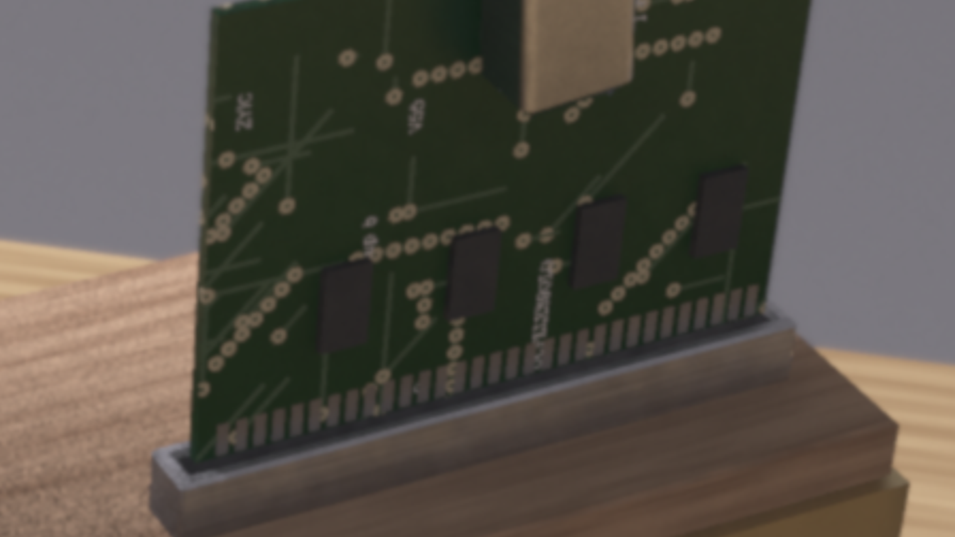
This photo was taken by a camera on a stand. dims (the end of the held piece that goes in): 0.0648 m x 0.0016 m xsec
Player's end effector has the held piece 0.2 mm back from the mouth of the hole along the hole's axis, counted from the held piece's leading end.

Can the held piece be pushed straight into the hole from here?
Yes. It's lined up and straight, so guide it straight in.
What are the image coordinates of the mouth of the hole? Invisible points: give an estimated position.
[483, 383]
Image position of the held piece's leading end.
[485, 382]
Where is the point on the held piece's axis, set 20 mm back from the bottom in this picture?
[502, 211]
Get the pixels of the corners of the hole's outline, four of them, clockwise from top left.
[176, 454], [756, 301], [773, 317], [190, 472]
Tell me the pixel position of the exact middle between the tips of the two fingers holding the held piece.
[525, 65]
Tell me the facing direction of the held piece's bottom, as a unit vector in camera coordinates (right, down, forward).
[-0.01, 0.84, 0.54]
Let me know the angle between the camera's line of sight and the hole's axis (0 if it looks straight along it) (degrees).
55
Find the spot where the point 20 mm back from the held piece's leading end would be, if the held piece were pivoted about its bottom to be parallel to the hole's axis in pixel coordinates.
[503, 211]
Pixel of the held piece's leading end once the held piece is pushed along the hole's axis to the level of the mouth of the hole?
[485, 384]
